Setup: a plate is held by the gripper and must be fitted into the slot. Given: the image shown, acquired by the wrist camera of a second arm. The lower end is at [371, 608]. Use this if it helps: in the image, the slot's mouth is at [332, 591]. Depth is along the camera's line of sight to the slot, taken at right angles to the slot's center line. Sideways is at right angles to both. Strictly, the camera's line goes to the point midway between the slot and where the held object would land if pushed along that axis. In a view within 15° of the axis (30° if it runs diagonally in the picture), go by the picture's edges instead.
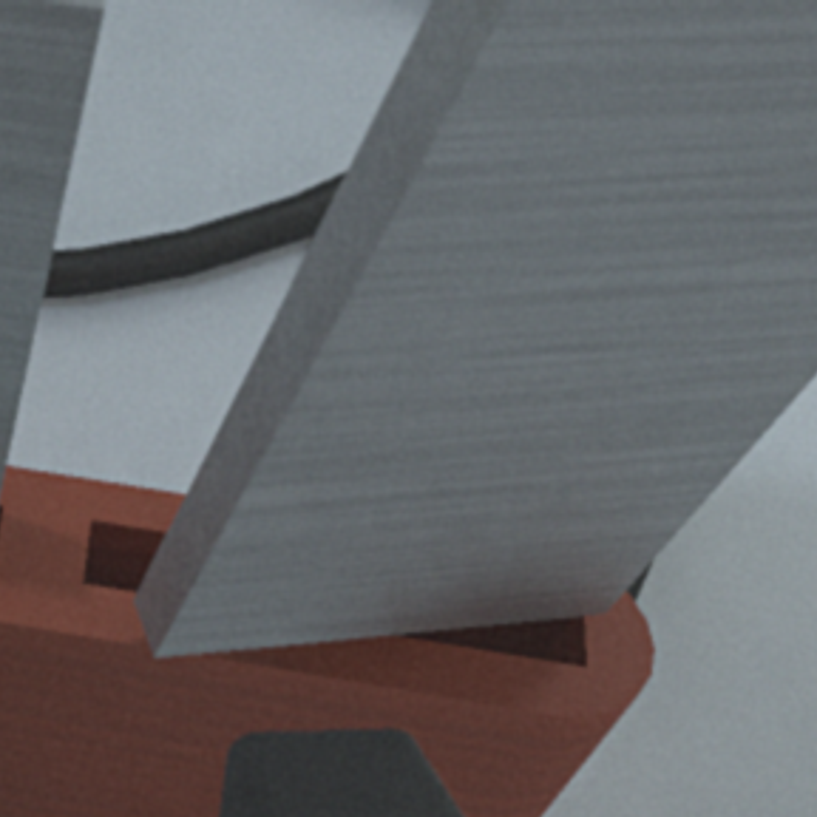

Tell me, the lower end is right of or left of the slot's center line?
Right
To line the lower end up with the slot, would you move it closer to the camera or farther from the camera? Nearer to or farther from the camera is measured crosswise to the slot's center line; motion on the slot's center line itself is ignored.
Farther
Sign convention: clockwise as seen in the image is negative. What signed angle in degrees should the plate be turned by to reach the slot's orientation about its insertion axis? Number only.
-22.2
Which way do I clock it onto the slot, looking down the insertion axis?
Clockwise
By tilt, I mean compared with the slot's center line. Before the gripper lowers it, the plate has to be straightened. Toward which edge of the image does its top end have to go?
Left
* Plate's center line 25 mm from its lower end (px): [505, 415]
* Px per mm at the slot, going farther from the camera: 8.4
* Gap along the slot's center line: 3.0 mm
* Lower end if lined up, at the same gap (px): [342, 571]
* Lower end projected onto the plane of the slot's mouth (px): [361, 628]
